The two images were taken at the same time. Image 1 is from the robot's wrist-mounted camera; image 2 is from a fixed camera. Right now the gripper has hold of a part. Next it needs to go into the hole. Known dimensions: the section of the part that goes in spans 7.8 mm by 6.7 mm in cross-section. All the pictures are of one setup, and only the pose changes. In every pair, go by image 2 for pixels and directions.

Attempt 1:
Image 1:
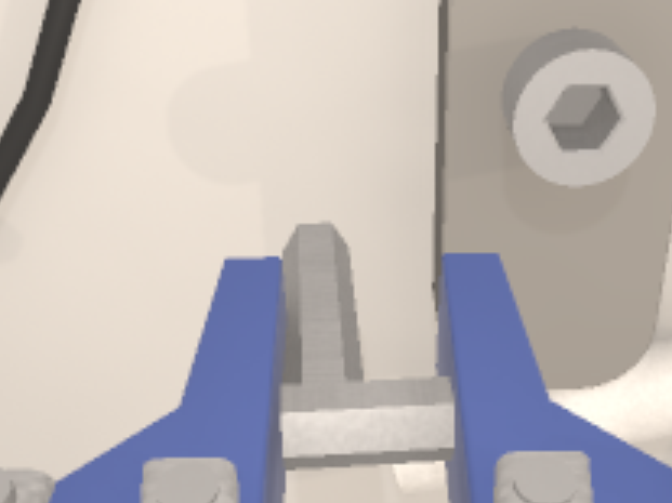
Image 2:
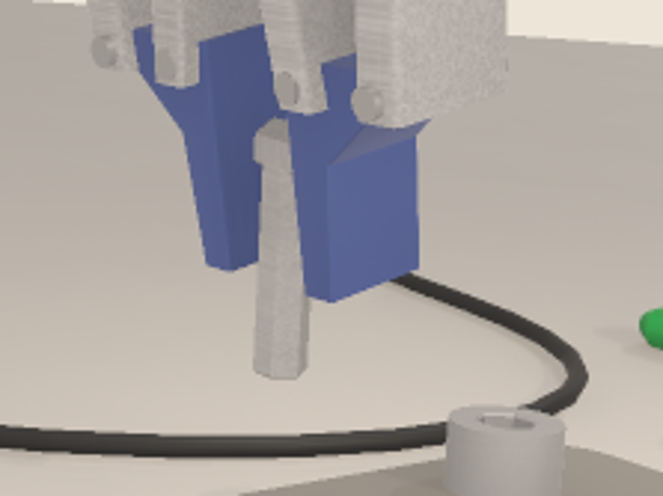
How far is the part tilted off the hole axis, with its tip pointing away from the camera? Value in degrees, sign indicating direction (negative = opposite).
+5

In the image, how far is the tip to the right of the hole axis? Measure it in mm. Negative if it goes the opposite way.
-31.7

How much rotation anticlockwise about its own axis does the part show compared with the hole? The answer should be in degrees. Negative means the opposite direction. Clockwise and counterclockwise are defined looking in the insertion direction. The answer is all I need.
0

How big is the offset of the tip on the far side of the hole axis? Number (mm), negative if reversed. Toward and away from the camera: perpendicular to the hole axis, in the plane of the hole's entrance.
+12.0

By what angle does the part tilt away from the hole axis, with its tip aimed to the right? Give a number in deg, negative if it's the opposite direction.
+1

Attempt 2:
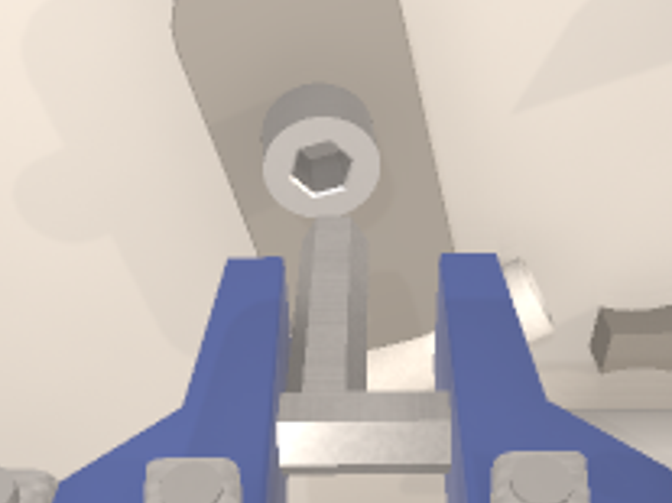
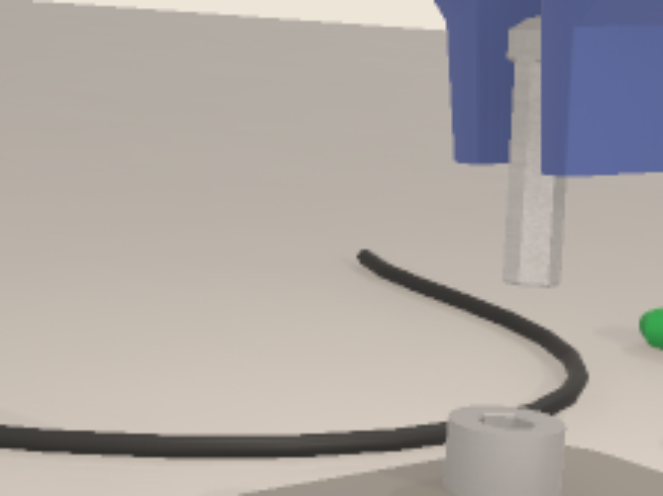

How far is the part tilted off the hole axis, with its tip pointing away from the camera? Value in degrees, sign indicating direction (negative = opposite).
-7

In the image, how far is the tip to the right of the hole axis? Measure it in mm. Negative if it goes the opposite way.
+1.9

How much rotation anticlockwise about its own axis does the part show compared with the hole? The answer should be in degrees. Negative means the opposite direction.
-13

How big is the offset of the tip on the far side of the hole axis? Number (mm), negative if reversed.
+0.8

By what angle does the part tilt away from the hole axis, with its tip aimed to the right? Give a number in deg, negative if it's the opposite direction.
+1

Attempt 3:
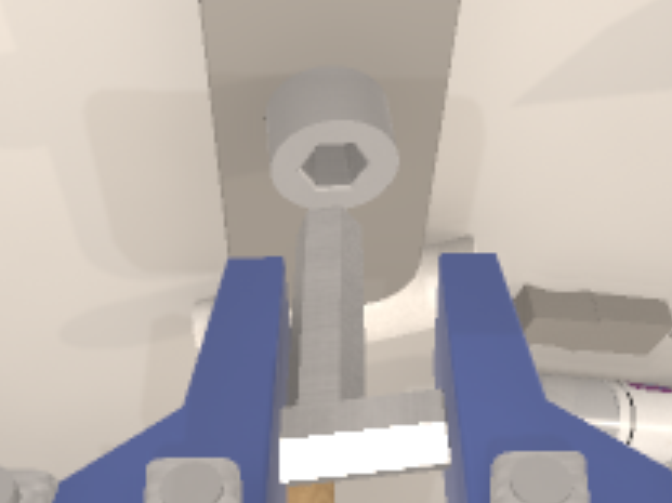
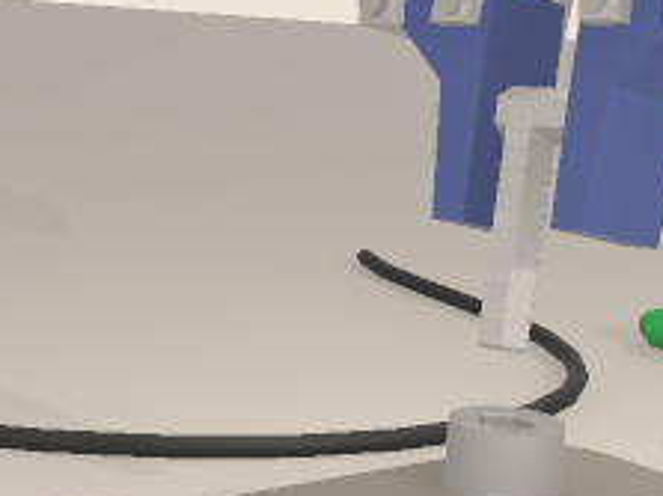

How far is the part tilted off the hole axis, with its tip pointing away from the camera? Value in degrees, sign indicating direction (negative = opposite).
-14

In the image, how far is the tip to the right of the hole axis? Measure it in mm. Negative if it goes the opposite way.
-1.4

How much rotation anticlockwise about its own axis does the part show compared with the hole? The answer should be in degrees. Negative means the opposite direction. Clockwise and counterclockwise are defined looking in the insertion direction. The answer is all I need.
+11

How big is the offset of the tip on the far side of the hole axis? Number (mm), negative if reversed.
+0.9

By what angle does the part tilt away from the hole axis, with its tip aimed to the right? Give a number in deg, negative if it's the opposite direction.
-3

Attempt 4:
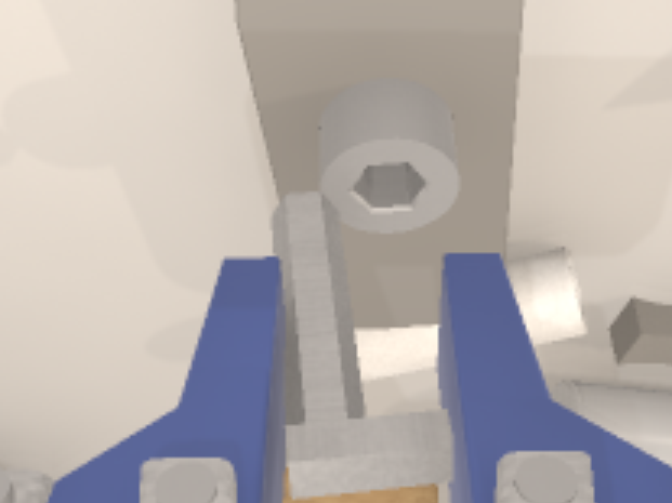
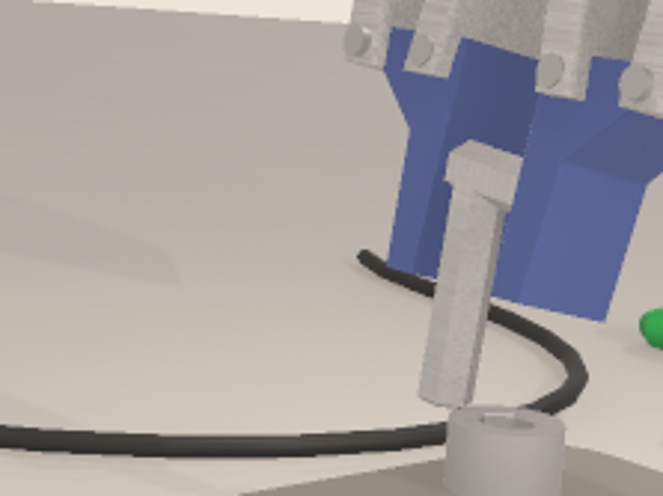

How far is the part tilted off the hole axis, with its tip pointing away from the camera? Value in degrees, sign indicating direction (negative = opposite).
+1

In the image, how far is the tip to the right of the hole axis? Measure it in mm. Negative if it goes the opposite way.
-8.6

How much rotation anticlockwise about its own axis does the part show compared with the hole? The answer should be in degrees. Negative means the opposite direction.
-4

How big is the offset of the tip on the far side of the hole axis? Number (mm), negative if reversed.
+5.4

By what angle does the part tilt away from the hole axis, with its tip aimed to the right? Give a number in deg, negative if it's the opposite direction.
-6

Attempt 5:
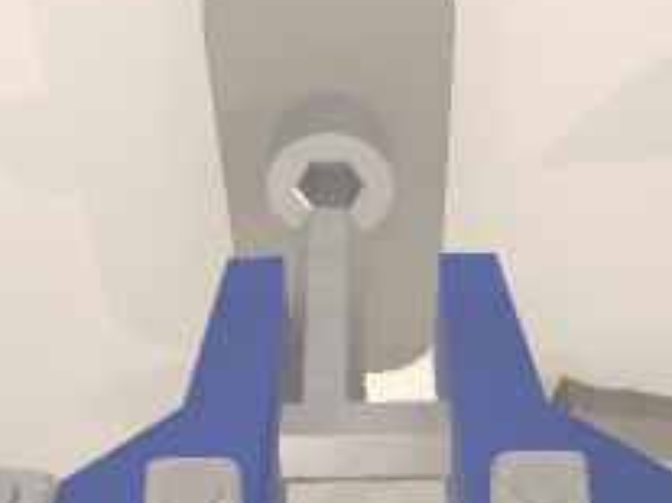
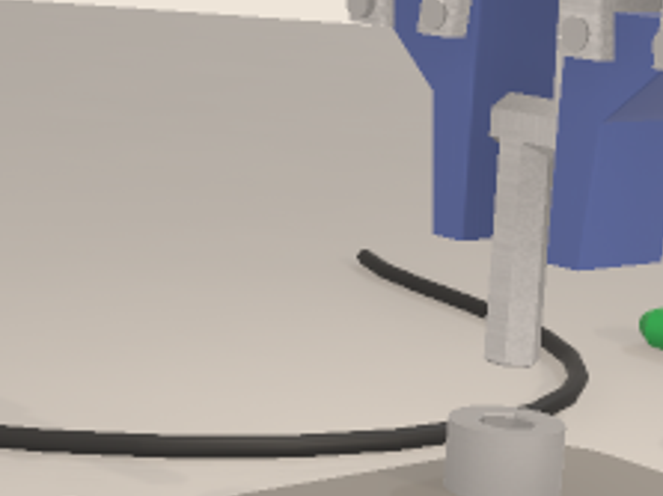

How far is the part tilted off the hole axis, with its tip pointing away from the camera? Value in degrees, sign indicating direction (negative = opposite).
0

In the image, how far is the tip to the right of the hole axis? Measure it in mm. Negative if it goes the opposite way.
0.0

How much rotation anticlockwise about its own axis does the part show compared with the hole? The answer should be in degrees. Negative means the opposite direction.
0

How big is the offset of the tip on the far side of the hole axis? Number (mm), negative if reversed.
0.0

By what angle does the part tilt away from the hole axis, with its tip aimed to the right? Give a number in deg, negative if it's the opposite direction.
0
